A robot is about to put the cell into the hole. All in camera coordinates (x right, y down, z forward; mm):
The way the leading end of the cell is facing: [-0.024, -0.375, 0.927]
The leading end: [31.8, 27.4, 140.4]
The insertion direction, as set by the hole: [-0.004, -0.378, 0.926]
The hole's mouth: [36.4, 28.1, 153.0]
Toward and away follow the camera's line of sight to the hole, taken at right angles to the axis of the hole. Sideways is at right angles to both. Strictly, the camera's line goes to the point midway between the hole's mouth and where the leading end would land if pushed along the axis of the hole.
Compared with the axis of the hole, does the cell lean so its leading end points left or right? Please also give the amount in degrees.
left, 1°
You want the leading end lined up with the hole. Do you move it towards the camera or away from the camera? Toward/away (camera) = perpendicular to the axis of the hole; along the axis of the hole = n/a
away
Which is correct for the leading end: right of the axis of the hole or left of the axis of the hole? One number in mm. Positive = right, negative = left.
-2.2
